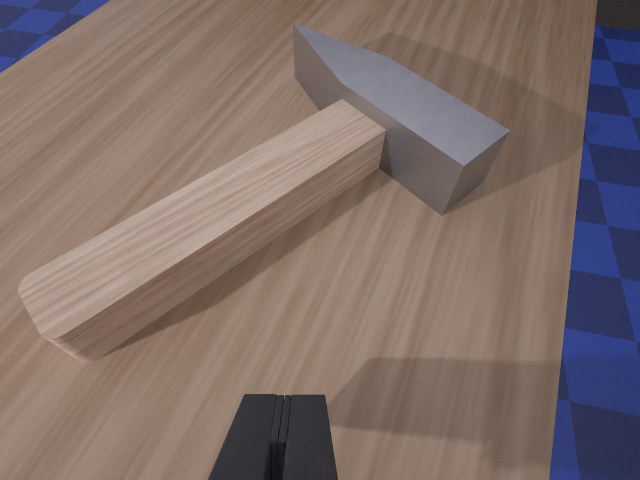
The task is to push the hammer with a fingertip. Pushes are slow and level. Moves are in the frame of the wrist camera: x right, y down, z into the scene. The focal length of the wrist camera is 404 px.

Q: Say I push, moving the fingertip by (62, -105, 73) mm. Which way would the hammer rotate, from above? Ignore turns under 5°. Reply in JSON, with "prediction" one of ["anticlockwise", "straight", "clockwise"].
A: {"prediction": "anticlockwise"}
